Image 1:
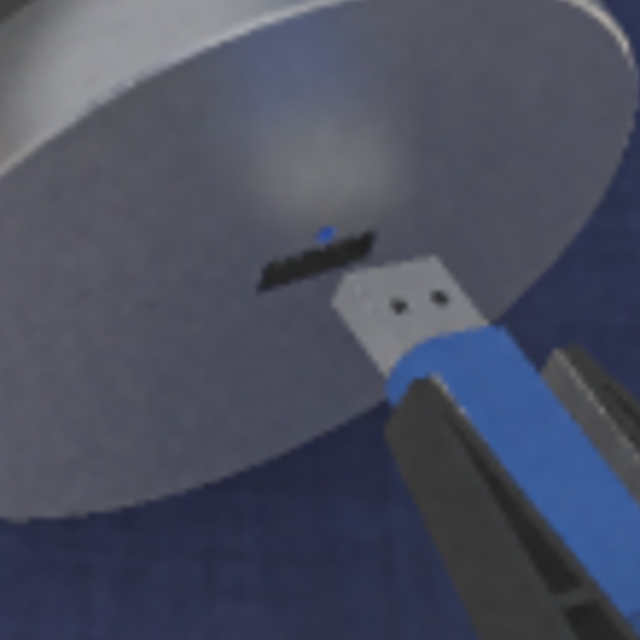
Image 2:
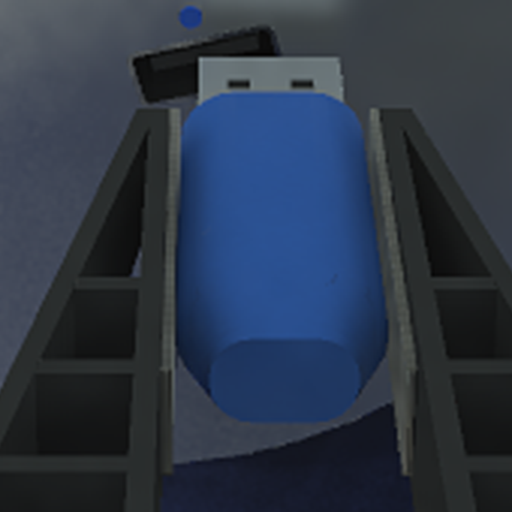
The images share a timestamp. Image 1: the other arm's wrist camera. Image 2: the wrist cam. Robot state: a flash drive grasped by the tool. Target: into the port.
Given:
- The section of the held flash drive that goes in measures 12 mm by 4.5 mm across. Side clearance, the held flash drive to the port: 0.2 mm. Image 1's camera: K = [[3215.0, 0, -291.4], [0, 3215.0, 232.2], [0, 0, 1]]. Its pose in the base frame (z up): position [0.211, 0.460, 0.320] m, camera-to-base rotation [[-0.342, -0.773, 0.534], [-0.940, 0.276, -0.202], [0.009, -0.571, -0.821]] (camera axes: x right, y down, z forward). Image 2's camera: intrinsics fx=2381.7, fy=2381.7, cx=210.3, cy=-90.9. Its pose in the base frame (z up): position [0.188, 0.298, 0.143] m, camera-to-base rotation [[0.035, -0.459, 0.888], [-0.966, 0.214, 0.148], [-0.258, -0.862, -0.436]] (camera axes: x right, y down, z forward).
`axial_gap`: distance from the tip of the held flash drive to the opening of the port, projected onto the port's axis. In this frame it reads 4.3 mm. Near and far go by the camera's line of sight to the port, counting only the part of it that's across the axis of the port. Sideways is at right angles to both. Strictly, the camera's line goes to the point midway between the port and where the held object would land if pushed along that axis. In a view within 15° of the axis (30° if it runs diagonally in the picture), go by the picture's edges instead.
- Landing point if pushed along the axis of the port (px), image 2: [269, 53]
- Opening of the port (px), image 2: [206, 66]
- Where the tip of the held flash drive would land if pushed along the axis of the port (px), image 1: [364, 246]
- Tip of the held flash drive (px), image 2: [268, 79]
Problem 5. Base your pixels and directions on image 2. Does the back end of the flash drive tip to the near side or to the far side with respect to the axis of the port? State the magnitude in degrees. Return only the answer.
Near side, 6°
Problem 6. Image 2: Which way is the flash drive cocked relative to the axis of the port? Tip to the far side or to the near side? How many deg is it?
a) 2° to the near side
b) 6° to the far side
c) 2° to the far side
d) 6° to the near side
b
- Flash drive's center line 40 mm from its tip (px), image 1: [597, 567]
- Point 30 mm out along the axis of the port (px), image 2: [192, 269]
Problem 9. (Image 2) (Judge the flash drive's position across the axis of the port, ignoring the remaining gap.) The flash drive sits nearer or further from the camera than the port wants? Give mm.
Nearer, 1.7 mm.
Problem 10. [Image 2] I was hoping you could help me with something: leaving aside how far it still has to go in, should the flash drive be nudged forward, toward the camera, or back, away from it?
back
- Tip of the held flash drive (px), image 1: [383, 278]
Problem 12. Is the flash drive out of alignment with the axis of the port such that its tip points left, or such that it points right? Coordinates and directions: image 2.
Left
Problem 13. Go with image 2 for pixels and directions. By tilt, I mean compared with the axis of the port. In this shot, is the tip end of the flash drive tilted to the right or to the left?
It's tilted to the left.
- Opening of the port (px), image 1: [316, 261]
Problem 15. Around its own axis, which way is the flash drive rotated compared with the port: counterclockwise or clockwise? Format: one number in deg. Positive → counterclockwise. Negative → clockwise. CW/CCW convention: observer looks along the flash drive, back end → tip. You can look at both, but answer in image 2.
-15
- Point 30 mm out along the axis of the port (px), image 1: [448, 493]
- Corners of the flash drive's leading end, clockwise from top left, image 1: [344, 272], [436, 255], [421, 284], [329, 302]
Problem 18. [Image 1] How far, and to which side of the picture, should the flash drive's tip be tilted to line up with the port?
6° to the right
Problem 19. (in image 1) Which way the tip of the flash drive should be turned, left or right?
It should be turned to the right.
